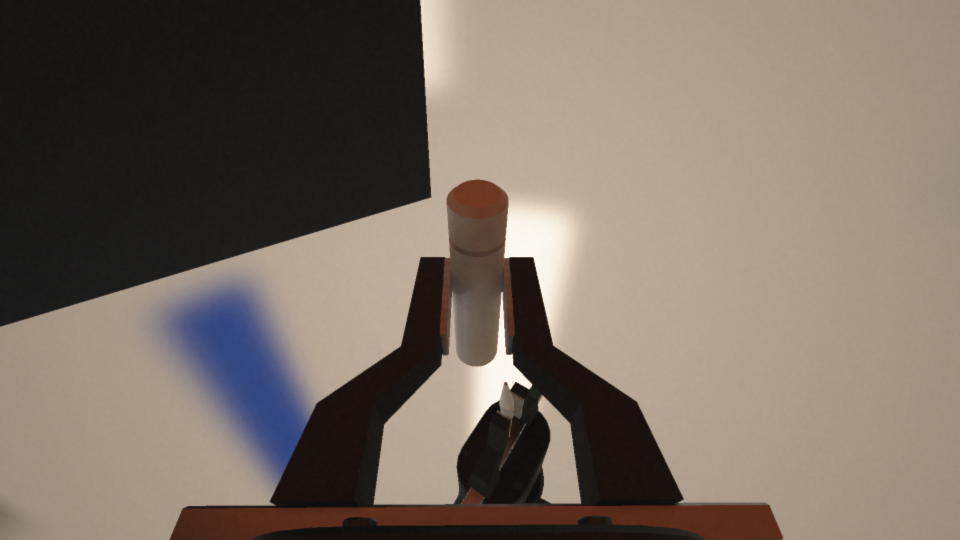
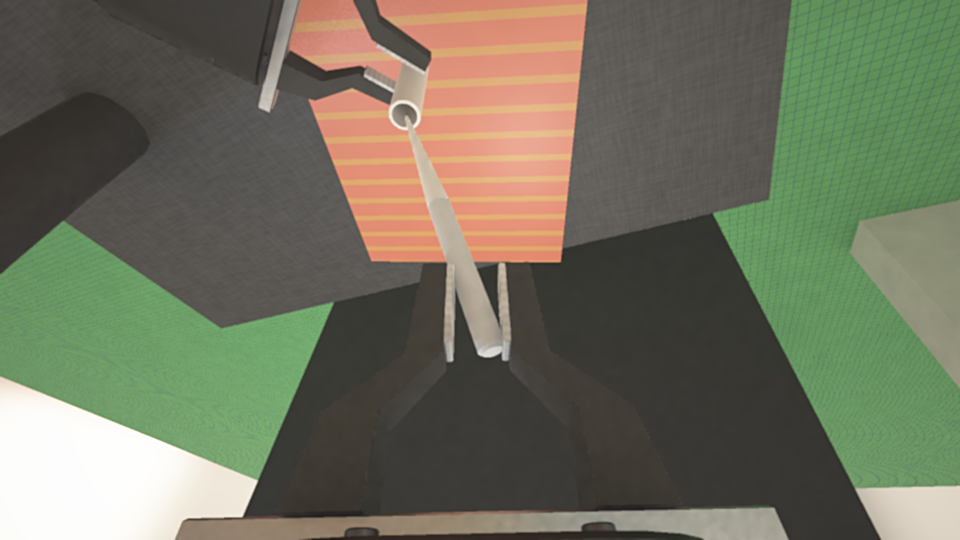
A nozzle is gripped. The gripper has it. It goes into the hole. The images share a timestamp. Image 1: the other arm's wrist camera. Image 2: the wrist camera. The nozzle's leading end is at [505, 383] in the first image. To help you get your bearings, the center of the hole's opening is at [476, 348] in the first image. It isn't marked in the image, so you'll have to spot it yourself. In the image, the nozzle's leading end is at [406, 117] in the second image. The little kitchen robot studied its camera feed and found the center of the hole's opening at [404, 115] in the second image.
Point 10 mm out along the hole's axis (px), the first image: [476, 363]
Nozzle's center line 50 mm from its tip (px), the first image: [506, 401]
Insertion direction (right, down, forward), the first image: [0.01, -0.69, -0.72]
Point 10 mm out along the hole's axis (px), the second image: [402, 126]
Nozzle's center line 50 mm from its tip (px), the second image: [437, 200]
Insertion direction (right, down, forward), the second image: [-0.02, -0.75, 0.66]
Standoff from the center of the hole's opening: 22.1 mm
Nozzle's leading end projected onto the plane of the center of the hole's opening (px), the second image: [411, 92]
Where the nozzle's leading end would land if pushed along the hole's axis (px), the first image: [509, 353]
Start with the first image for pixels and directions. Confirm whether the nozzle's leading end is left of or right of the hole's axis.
Right
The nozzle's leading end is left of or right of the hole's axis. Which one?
Right
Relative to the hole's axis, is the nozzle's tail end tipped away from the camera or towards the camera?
Away
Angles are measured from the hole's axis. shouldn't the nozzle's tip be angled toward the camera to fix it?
no
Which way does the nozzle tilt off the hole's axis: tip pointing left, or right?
Left
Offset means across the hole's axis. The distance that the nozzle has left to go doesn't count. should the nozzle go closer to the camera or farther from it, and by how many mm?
farther from the camera, 1.0 mm
